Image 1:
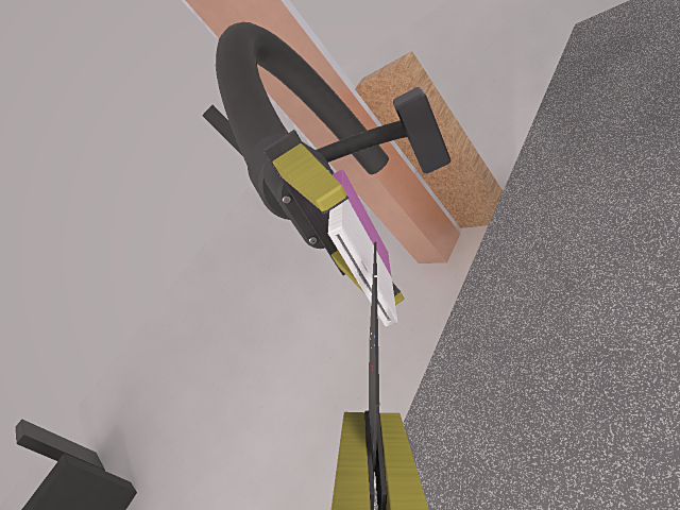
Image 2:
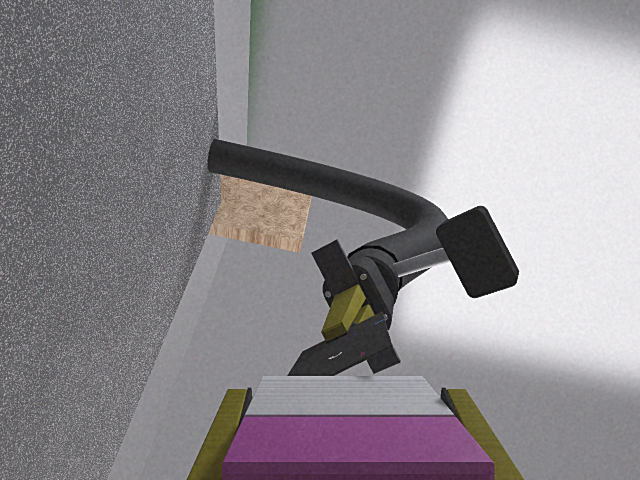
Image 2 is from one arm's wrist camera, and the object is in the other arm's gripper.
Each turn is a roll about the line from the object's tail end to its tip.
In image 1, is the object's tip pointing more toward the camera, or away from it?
Away
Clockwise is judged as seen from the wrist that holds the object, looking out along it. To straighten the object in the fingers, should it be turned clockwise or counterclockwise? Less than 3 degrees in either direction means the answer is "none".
none
